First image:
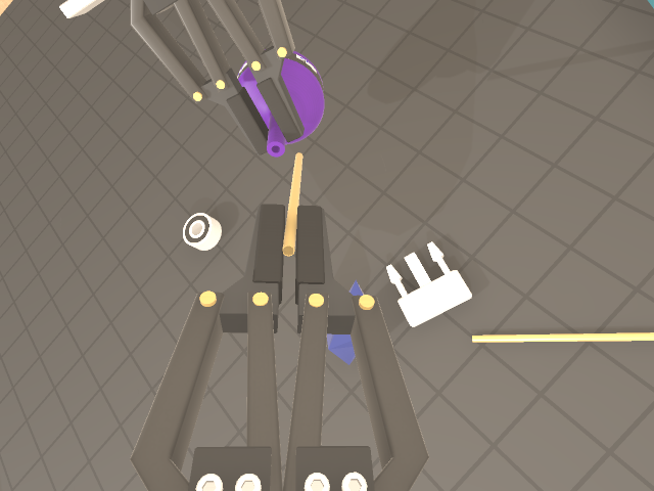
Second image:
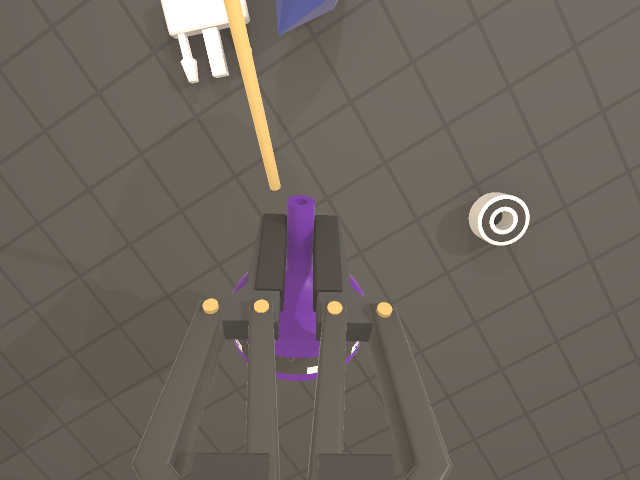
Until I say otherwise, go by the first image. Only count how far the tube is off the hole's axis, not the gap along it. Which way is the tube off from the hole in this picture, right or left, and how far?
Right, 13.2 mm
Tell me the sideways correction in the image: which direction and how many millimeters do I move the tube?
Left, 13.2 mm
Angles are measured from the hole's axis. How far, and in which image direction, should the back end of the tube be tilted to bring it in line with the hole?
3° to the right
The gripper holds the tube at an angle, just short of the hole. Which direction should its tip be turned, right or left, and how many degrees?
Left, 3 degrees
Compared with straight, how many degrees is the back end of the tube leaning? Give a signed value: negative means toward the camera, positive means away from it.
-19°
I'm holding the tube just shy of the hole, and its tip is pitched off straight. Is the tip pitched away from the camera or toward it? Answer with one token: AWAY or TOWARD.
AWAY
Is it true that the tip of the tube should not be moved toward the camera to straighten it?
No
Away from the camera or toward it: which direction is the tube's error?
Away from the camera.
